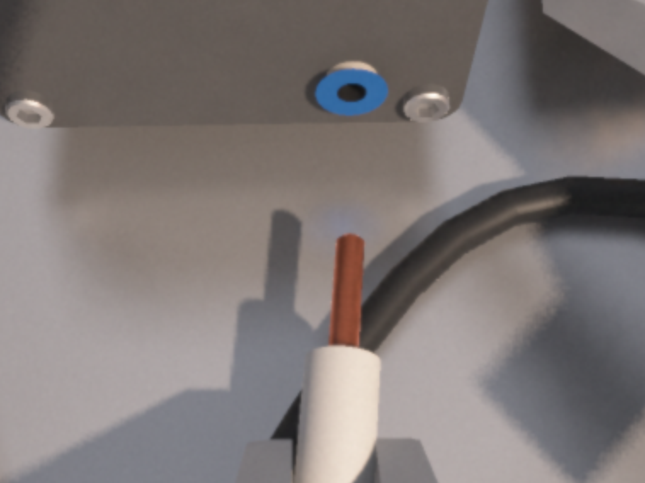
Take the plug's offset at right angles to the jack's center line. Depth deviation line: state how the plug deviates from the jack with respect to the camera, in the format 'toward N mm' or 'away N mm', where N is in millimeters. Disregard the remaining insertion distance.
away 3.9 mm

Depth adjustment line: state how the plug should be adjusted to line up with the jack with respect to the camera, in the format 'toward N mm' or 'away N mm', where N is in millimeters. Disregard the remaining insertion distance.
toward 3.9 mm

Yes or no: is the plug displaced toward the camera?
No

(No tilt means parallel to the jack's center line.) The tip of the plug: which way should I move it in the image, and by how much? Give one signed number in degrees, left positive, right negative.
5.3°

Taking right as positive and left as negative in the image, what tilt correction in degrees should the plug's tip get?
-5.3°

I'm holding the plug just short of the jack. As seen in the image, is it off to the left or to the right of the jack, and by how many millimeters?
To the left, 1.0 mm
